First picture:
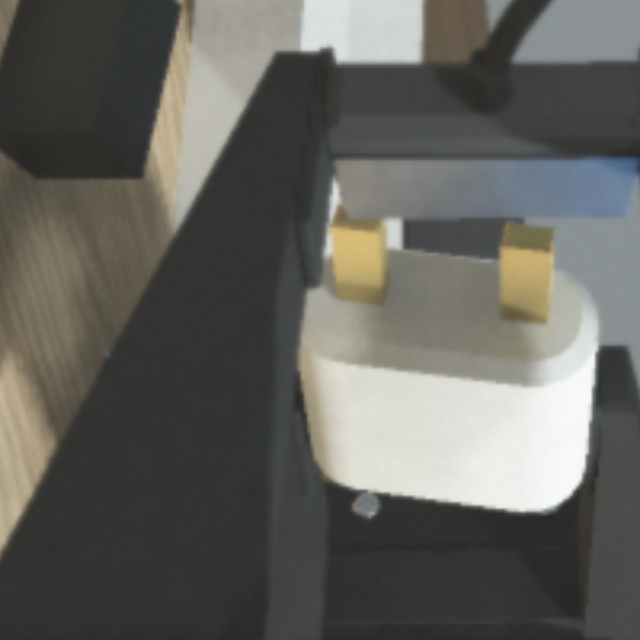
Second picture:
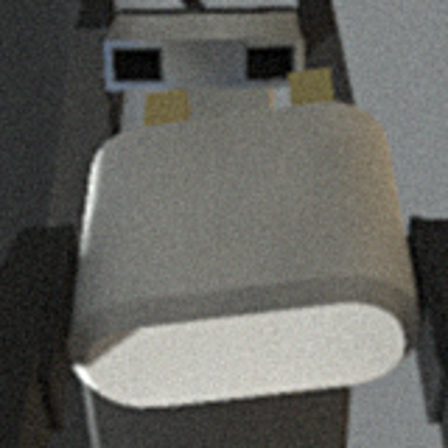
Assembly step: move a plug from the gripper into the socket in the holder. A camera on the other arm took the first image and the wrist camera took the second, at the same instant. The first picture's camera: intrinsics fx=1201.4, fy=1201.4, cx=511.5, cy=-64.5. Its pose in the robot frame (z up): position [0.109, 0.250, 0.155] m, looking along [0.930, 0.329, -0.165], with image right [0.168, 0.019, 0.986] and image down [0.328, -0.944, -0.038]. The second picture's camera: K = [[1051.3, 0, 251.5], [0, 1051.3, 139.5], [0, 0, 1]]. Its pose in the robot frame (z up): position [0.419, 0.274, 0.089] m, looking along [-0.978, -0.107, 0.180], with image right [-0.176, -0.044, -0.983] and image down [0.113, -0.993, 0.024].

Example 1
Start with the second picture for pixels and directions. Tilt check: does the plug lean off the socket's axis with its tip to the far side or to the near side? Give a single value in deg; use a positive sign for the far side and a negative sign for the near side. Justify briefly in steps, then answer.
Tip at [239, 88]
50 mm back along its center line: [244, 349]
If it were straight, that would be at [240, 230]
The difference has a component of 131.1 px to the far side
At about 7.83 px/mm, that's 131.1 / 7.83 = 16.7 mm
Its rear end leans asin(16.7 / 50) = 20° that way, so its tip points to the near side
=> -20
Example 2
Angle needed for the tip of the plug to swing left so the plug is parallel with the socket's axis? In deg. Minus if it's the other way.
-1
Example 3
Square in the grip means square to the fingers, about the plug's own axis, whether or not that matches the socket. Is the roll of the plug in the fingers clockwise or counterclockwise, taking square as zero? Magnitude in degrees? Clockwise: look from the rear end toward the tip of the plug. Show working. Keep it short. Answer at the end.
Across its tip, its midline runs from [148, 101] to [330, 76]
Square in the fingers, that would run from [146, 90] to [331, 87]
So it's rolled about 9° counterclockwise
=> Counterclockwise, 9°
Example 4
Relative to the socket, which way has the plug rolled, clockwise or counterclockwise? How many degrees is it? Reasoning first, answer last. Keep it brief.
Across its tip, its midline runs from [148, 101] to [330, 76]
Matched to the socket, that would run from [146, 90] to [331, 87]
So it's rolled about 9° counterclockwise
=> Counterclockwise, 9°
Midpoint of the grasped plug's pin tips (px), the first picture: [442, 224]
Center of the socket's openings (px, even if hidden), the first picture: [487, 183]
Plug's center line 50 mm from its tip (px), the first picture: [448, 442]
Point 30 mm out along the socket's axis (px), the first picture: [487, 266]
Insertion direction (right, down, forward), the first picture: [0.02, -0.56, -0.83]
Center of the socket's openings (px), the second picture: [204, 64]
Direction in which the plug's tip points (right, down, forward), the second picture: [-0.02, -0.65, 0.76]
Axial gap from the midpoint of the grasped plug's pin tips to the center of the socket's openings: 13.5 mm
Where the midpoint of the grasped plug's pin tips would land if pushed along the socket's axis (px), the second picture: [238, 63]
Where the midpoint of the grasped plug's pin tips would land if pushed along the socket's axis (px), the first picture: [438, 183]
